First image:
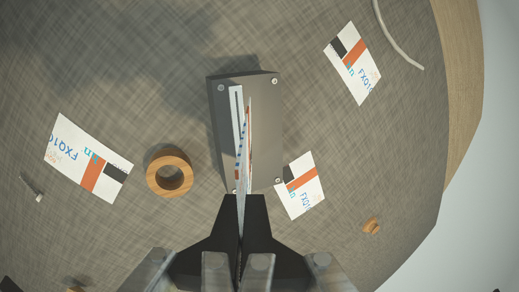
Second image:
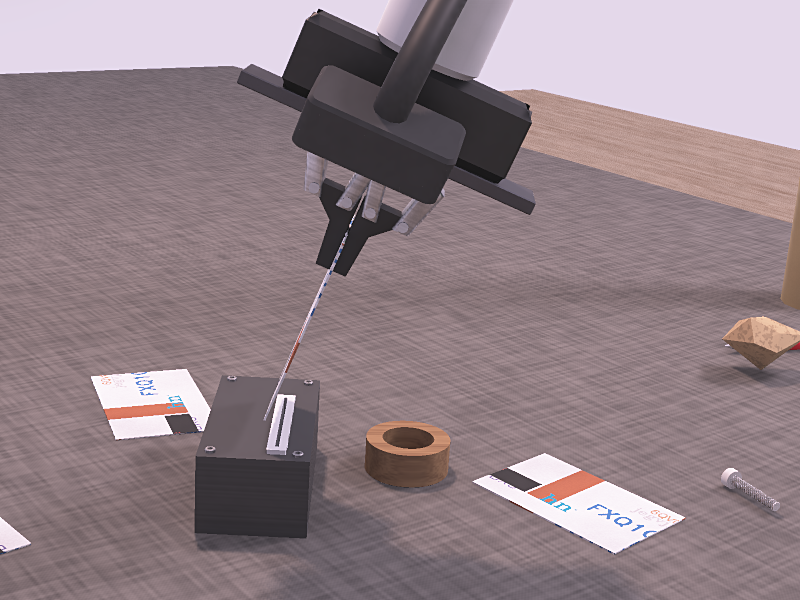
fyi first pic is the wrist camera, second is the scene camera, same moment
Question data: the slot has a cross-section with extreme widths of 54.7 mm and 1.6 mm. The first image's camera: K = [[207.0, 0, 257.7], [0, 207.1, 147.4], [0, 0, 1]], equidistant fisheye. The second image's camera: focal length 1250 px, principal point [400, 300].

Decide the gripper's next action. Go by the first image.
Swing the held plastic card's rear end 20 degrees right, pivoting on its leading end. Roll it 4 degrees counterclockwise, as seen from its rear end. Shift the held plastic card 4.5 mm left and 1.9 mm up in the image. Then slide it straight in.
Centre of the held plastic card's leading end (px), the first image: [250, 136]
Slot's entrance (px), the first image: [239, 130]
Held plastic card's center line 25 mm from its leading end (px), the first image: [249, 154]
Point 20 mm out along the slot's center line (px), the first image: [248, 140]
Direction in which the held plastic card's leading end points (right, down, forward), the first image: [0.00, -0.43, 0.90]
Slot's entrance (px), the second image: [281, 421]
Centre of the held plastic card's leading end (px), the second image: [273, 397]
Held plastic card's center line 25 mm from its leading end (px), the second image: [294, 350]
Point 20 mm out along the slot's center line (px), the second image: [283, 379]
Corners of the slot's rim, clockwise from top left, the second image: [284, 398], [287, 398], [278, 446], [275, 445]
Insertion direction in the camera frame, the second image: [-0.06, 0.95, 0.31]
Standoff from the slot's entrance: 10.3 mm
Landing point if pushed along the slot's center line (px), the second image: [272, 418]
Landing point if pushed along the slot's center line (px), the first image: [246, 131]
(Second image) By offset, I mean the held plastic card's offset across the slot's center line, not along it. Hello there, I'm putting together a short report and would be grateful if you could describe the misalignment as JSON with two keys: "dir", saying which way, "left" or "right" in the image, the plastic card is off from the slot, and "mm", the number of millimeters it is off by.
{"dir": "left", "mm": 4.2}
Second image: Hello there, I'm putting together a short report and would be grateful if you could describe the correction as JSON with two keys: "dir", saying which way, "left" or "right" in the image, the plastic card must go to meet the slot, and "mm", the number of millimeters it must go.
{"dir": "right", "mm": 4.2}
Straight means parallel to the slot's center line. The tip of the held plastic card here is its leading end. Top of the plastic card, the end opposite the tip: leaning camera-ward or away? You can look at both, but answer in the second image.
Camera-ward
